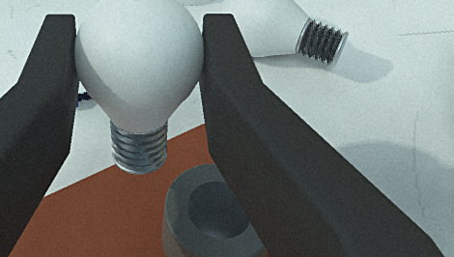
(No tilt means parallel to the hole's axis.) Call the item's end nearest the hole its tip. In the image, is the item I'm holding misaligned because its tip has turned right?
Yes
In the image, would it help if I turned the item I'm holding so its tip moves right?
No
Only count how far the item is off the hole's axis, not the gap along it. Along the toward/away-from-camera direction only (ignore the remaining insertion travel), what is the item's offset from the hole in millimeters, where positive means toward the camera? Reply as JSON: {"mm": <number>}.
{"mm": -6.4}
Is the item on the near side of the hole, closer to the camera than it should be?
No
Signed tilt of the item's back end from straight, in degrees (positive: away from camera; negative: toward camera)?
+9.6°
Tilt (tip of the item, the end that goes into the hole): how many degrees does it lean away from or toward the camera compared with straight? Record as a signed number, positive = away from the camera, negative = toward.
-9.6°
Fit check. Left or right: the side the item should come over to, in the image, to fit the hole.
Right
